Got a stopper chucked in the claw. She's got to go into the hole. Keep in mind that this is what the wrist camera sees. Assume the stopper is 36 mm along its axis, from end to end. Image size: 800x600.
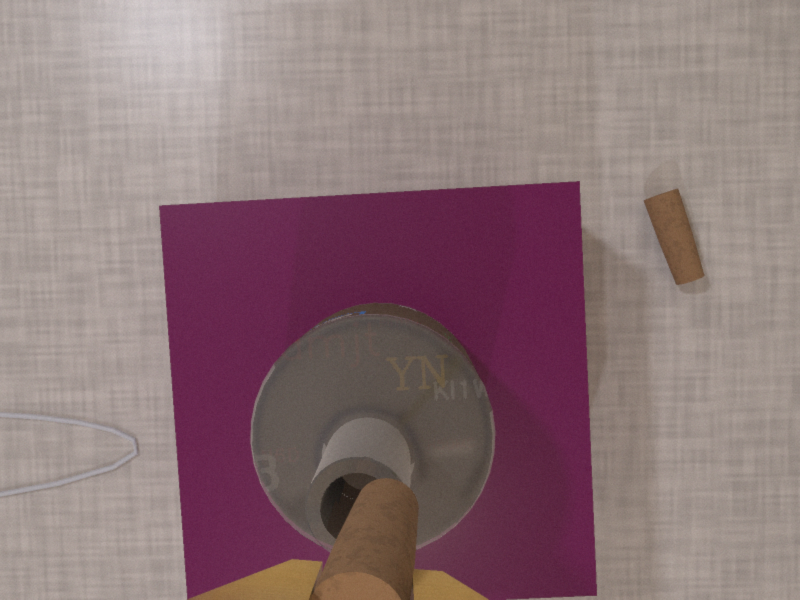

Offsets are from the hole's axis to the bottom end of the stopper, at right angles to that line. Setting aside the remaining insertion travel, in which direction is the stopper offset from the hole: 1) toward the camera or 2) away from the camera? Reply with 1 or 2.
1
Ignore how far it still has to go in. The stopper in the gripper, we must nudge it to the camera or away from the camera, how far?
Away from the camera, 3.4 mm.
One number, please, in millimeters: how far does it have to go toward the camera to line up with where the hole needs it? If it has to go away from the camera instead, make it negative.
-3.4 mm
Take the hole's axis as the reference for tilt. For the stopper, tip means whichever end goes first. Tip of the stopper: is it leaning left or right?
Right.
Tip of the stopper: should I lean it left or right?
Left.
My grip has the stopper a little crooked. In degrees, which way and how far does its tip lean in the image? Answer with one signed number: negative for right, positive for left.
-4°
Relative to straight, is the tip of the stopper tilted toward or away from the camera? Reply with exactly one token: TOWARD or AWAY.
TOWARD
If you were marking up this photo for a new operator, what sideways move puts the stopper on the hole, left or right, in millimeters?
Left, 5.5 mm
